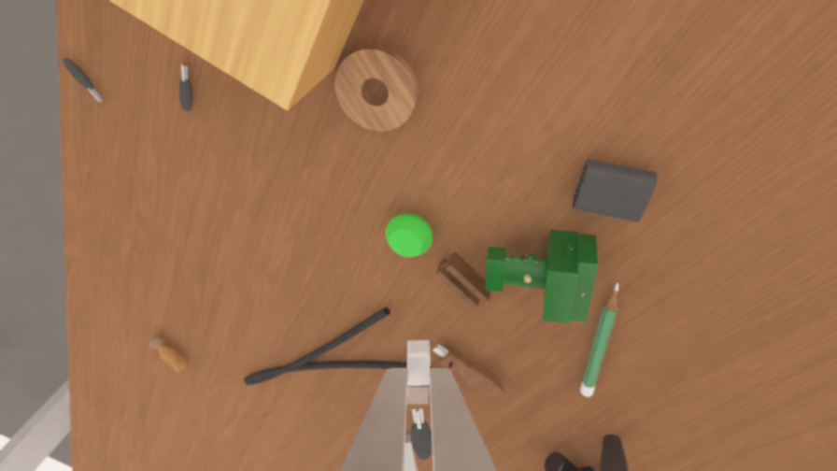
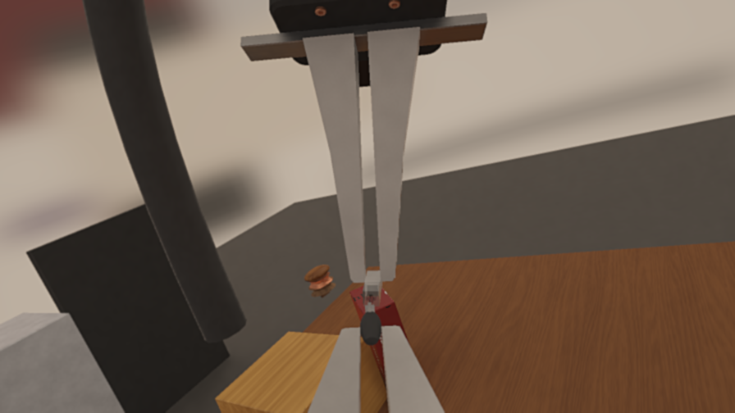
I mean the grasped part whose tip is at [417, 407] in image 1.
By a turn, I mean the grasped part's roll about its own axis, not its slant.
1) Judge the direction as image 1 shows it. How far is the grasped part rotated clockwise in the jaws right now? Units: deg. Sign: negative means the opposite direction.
2.9
